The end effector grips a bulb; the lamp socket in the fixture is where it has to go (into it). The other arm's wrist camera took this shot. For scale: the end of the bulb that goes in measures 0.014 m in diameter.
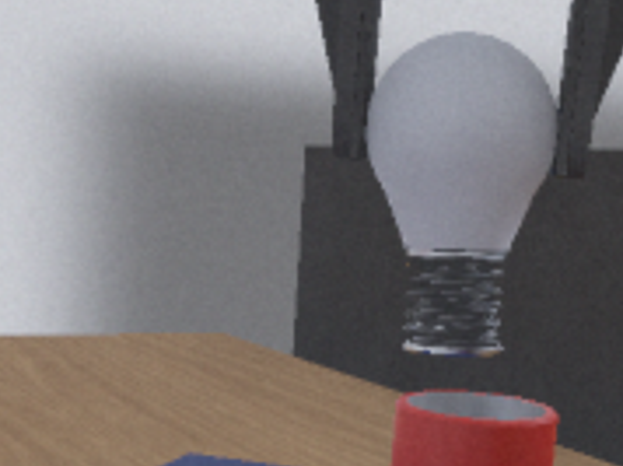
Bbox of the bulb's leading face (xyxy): [404, 346, 501, 355]
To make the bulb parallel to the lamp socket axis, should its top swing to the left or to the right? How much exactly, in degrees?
2° right
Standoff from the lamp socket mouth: 1.6 mm
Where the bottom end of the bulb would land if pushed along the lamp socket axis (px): (451, 362)
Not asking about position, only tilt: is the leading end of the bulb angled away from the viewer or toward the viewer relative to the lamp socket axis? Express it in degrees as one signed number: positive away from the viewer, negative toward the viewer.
-3
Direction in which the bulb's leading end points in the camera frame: [-0.03, 1.00, 0.09]
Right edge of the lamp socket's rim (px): (546, 411)
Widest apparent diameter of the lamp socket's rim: 140 px
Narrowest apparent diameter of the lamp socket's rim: 25 px
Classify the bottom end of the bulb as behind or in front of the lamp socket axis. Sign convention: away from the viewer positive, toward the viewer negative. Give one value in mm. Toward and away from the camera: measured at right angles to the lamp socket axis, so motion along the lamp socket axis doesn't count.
+31.8
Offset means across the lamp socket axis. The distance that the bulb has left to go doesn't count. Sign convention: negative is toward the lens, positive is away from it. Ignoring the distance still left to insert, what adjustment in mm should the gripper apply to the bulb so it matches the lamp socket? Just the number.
-31.8
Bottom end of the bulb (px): (452, 351)
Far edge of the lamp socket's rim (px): (476, 393)
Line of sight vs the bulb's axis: 85°
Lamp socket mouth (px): (476, 405)
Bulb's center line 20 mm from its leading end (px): (458, 205)
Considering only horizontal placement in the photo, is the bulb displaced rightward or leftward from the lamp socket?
It's displaced leftward.
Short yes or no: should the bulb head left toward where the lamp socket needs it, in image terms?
No
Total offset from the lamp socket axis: 32.0 mm
